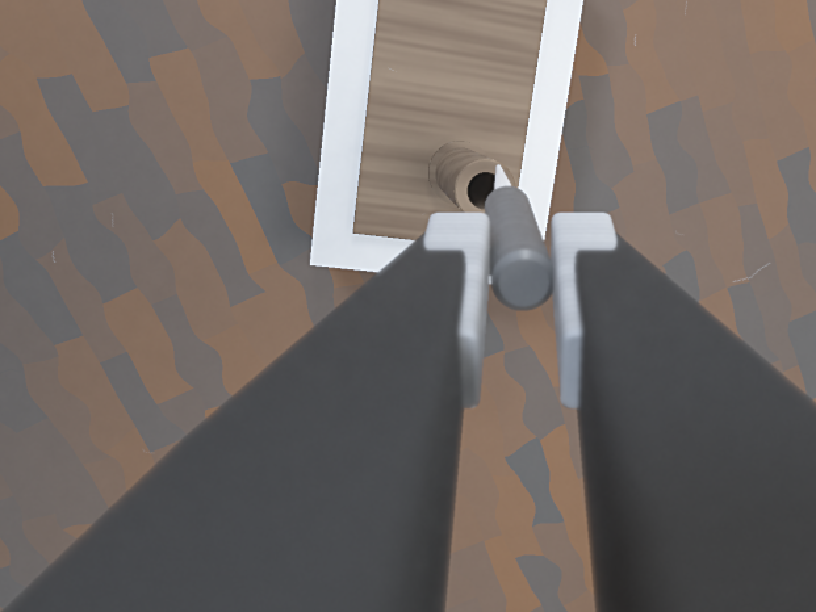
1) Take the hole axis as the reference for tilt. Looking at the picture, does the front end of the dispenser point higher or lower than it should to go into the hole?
higher
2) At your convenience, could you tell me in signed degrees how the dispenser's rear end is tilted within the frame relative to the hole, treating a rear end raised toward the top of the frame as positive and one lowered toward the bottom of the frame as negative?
-5°
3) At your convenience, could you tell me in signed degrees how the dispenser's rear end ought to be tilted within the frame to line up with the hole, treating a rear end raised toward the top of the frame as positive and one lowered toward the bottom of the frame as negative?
+5°
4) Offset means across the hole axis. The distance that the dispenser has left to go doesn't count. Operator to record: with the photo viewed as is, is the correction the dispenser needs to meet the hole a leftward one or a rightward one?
Leftward
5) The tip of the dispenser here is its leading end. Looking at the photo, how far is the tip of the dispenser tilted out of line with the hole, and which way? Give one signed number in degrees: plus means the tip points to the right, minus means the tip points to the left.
9°
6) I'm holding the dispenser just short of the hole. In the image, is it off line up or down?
up
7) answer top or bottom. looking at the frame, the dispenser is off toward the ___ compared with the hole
top
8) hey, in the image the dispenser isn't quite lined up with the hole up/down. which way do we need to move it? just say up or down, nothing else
down
